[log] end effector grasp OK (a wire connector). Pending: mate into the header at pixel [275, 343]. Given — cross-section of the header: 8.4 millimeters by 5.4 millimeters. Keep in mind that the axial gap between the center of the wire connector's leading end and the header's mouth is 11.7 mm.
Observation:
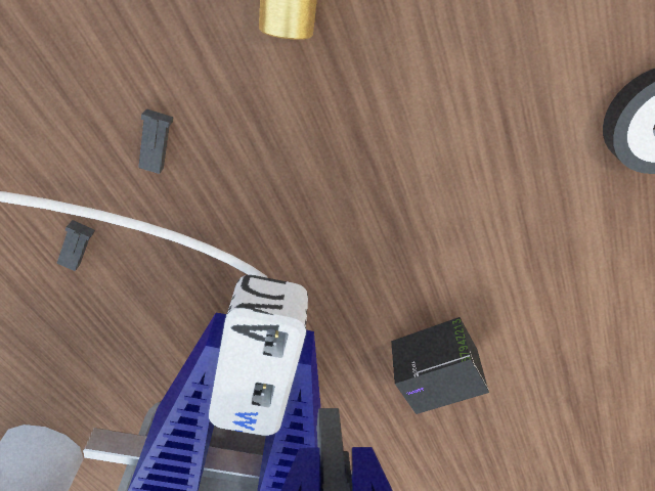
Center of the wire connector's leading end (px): (327, 417)
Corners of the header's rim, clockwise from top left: (267, 328), (288, 332), (282, 358), (261, 354)
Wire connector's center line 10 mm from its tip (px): (330, 455)
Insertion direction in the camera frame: [0.00, -0.46, 0.89]
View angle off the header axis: 39°
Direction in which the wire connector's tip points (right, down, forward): [-0.07, -0.57, 0.82]
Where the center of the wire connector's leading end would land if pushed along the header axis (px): (327, 383)
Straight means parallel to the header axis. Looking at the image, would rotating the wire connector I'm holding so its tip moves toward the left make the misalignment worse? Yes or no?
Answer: Yes
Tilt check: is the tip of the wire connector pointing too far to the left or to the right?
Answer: left
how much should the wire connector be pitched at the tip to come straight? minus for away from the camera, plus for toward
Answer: -7°
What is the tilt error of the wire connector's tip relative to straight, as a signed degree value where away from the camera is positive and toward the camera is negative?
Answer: -7°
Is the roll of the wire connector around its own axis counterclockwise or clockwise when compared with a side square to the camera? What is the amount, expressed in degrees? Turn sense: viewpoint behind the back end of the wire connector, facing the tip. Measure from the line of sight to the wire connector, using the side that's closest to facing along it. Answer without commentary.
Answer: 7° clockwise
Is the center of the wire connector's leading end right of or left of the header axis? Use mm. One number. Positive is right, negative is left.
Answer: +14.3
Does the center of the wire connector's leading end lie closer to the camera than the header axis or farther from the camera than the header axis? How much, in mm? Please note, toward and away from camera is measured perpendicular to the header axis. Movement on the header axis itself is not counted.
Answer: 12.2 mm farther
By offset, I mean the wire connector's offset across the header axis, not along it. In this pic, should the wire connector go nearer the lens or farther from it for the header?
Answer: Nearer
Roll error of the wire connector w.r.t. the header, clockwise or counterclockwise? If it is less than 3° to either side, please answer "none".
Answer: Counterclockwise
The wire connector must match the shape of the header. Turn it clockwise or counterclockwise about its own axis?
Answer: Clockwise
